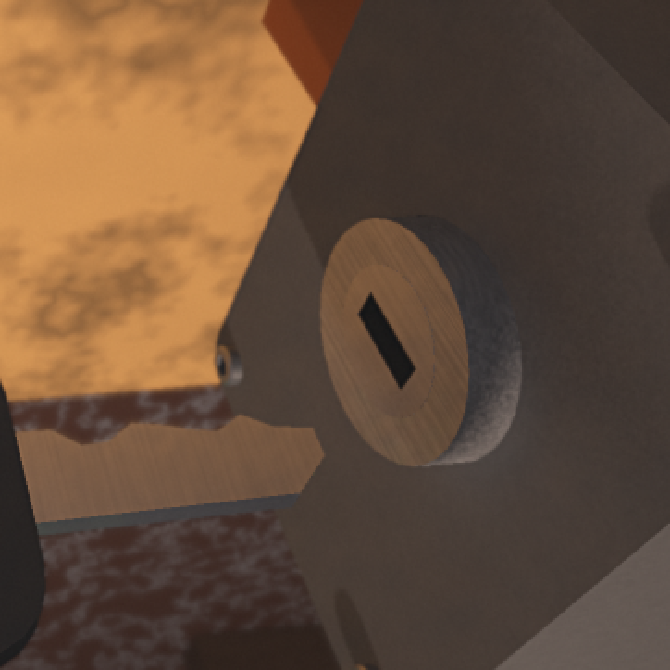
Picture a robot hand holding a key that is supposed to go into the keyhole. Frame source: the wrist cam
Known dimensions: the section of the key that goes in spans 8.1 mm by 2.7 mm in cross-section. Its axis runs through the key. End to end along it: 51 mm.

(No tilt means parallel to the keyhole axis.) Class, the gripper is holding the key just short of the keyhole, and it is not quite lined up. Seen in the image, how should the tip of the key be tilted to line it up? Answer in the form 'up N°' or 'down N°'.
down 2.3°
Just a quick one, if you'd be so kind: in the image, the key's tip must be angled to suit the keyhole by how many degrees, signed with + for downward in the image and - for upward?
+2.3°
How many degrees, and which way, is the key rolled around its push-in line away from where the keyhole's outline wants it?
3.4° clockwise.
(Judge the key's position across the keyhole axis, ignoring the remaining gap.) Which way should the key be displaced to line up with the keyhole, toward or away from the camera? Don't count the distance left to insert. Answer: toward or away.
away
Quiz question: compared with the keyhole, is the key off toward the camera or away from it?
Toward it
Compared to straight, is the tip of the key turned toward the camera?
Yes
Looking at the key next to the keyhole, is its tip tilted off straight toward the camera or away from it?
Its tip is tilted off toward the camera.
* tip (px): (314, 449)
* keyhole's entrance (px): (386, 340)
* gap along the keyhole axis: 13.3 mm
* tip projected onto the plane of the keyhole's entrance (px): (473, 437)
